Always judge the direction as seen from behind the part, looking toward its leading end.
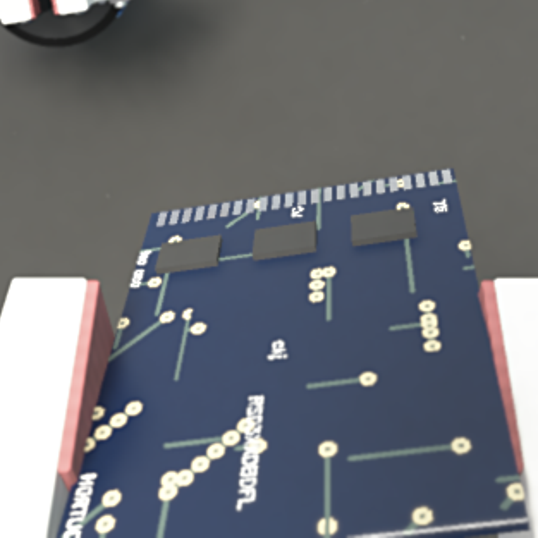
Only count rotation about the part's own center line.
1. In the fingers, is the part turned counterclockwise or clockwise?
counterclockwise
